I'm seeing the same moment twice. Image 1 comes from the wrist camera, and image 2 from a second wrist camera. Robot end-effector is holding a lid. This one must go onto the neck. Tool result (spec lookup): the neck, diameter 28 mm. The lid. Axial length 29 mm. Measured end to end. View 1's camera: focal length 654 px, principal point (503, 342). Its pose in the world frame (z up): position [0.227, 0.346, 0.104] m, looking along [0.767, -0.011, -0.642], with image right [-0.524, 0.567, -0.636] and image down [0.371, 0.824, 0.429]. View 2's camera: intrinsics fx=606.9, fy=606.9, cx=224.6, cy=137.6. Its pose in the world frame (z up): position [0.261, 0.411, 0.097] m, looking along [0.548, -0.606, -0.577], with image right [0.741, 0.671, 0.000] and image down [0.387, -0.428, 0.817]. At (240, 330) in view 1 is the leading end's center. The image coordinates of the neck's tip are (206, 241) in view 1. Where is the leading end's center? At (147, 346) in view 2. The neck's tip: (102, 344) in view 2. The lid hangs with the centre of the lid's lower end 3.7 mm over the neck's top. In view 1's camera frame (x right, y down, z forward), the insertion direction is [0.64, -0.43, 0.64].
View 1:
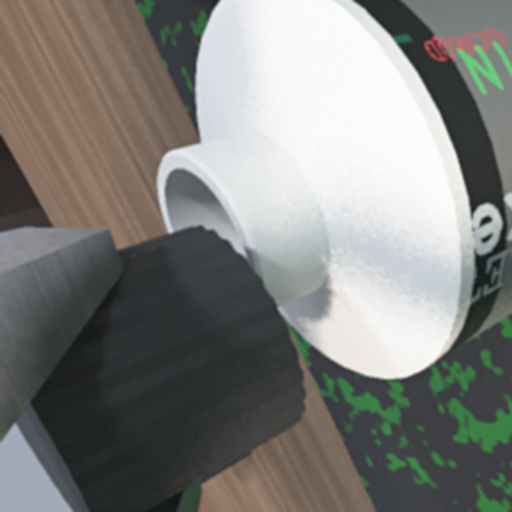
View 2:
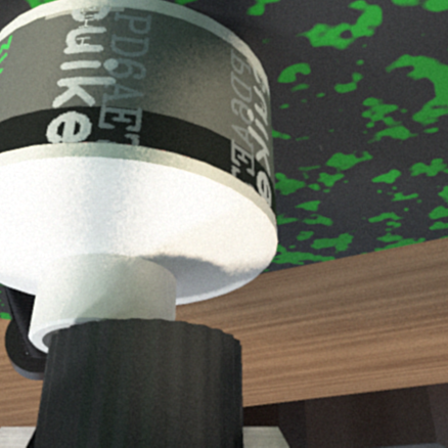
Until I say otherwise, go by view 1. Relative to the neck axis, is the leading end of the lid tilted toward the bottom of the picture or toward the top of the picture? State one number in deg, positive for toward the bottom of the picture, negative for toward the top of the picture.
1
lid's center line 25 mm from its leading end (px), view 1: (64, 408)
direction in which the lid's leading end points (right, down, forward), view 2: [0.00, -0.84, 0.55]
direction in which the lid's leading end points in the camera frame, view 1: [0.66, -0.42, 0.62]
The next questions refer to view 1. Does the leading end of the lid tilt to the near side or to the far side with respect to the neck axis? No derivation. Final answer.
near side
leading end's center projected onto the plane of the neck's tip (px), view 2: (148, 325)
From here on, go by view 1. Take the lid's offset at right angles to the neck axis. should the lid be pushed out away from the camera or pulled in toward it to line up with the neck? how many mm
pushed out away from the camera, 4.9 mm
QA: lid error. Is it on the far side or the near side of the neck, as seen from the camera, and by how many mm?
Near side, 4.9 mm
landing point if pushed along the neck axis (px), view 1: (261, 321)
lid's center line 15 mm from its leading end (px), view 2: (140, 440)
